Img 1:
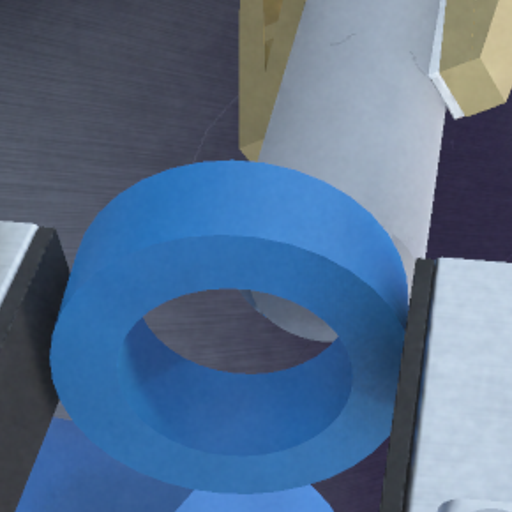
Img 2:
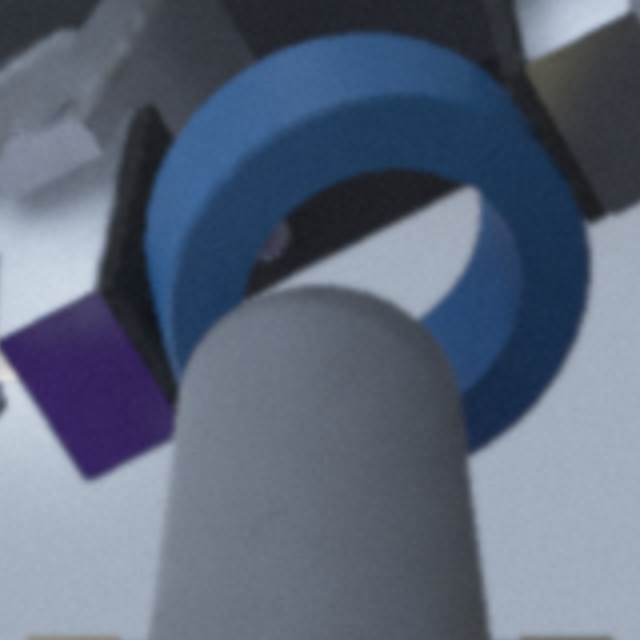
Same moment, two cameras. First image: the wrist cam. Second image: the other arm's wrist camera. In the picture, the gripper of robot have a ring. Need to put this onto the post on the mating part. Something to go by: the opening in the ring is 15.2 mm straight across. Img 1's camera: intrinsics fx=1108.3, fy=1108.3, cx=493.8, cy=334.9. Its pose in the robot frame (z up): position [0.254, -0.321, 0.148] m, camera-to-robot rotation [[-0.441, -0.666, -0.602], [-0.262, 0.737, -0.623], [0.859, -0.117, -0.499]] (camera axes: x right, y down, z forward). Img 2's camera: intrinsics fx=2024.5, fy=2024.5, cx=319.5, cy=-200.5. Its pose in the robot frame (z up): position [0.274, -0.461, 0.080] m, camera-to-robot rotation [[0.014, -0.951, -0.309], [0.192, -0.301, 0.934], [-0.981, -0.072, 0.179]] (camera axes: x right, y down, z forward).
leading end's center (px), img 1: [245, 297]
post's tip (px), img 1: [321, 296]
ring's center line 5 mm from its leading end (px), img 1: [240, 343]
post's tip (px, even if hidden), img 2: [320, 393]
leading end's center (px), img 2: [384, 299]
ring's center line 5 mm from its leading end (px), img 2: [363, 253]
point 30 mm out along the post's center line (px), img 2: [320, 161]
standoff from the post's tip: 2.4 mm
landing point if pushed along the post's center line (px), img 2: [385, 321]
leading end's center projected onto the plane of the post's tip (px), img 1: [252, 272]
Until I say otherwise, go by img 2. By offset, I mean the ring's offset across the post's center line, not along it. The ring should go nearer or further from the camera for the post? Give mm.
Further, 4.0 mm.
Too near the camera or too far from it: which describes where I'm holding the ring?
Too near the camera.
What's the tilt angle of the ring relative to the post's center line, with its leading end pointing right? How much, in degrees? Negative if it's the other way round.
+11
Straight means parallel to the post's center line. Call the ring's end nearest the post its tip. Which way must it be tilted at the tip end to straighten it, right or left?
left
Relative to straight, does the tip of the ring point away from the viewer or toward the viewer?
away
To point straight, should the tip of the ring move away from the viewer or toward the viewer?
toward
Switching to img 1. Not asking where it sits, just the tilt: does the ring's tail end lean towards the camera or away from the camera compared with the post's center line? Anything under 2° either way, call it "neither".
towards
